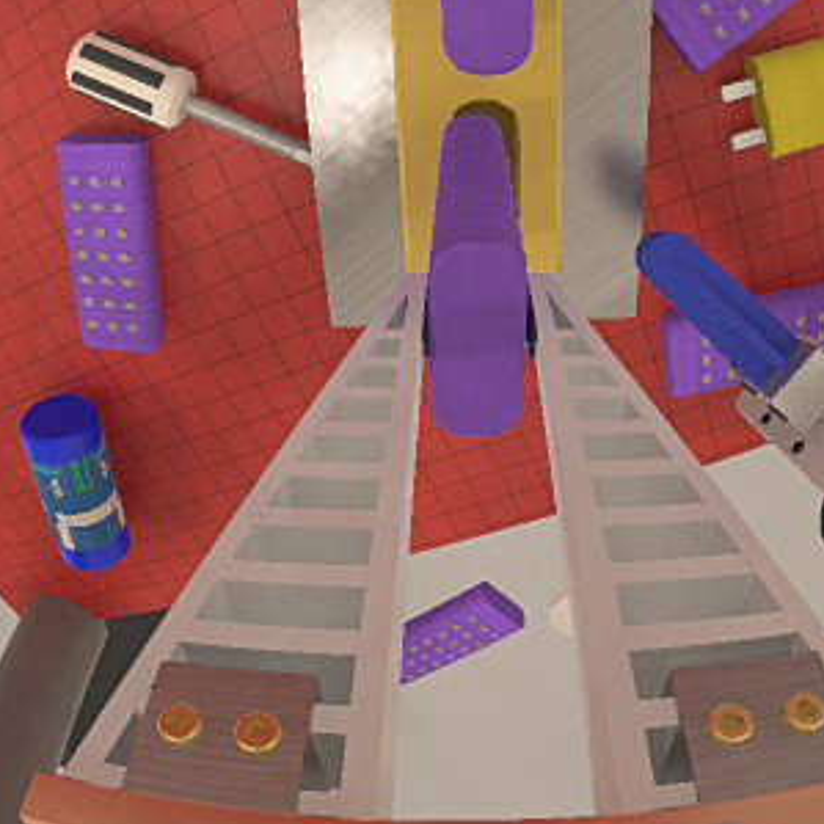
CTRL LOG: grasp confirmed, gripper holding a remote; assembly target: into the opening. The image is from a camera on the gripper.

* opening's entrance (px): [484, 171]
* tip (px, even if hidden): [472, 180]
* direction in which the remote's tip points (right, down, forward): [-0.02, -0.45, 0.89]
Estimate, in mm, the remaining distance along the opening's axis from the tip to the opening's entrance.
Hard to tell at this size: roughly 0 to 17 mm. A closer look would help.
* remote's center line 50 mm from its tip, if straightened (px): [474, 242]
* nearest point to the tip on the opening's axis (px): [485, 173]
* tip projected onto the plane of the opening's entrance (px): [472, 178]
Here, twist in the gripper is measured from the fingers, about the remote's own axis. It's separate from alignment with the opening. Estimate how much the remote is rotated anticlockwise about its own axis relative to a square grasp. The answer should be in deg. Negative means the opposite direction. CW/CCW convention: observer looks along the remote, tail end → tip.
0
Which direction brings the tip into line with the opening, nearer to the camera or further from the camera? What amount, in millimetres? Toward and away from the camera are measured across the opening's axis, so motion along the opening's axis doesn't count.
nearer, 2 mm
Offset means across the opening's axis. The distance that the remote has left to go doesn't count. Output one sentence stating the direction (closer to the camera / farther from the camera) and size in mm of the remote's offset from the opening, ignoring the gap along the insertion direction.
The remote is 2 mm farther from the camera.
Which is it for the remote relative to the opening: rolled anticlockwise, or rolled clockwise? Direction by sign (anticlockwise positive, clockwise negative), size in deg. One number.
-2
